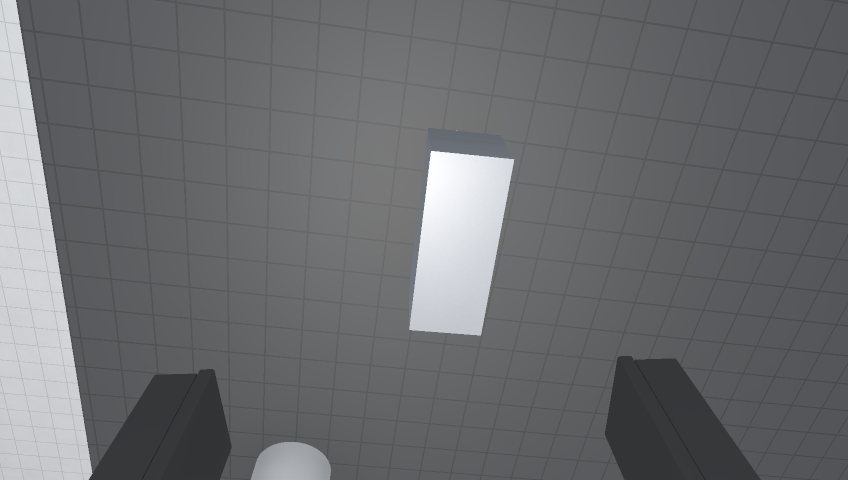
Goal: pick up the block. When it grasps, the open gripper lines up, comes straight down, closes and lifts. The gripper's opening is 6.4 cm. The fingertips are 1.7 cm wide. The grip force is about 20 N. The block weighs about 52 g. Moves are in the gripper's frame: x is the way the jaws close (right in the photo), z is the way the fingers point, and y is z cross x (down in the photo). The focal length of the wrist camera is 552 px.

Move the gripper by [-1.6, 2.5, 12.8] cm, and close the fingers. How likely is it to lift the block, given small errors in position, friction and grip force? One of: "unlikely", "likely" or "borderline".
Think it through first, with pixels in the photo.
Open fingertips: [291, 227] and [453, 222]
Their height above the table: 0.5 cm
Way in: a finger hits the block at [465, 231].
Answer: unlikely
